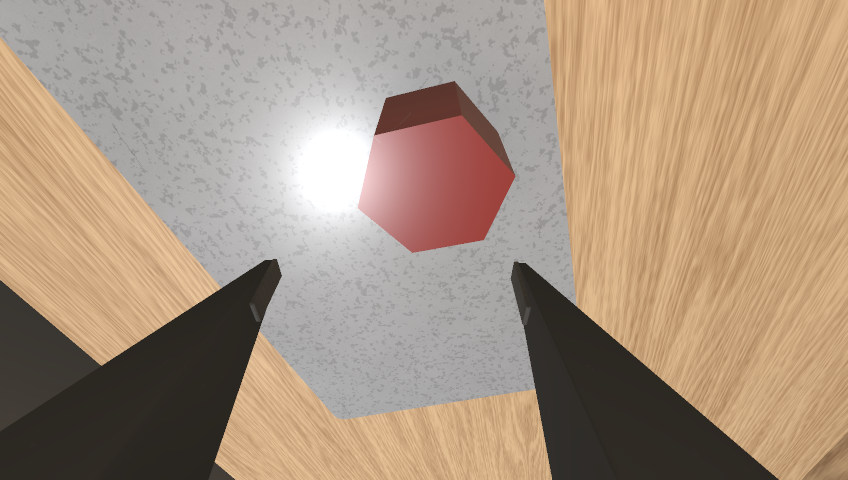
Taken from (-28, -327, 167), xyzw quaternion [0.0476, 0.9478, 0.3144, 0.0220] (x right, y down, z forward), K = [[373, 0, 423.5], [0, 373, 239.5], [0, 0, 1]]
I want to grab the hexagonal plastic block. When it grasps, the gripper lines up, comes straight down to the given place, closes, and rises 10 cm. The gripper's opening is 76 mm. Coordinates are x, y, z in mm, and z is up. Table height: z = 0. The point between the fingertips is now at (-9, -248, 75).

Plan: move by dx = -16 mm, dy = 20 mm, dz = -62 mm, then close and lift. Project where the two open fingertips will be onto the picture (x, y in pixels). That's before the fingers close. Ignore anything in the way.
(364, 212) and (520, 213)

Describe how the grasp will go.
It slips out of the fingers as they lift.

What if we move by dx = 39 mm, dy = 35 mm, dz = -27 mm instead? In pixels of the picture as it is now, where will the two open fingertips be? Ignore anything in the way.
(241, 292) and (410, 294)

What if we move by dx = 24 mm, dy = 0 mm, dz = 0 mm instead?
(210, 272) and (438, 274)

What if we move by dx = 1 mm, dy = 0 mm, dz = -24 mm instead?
(298, 225) and (498, 227)

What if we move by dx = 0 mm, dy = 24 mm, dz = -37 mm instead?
(324, 253) and (495, 255)

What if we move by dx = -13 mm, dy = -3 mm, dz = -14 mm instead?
(324, 230) and (542, 233)
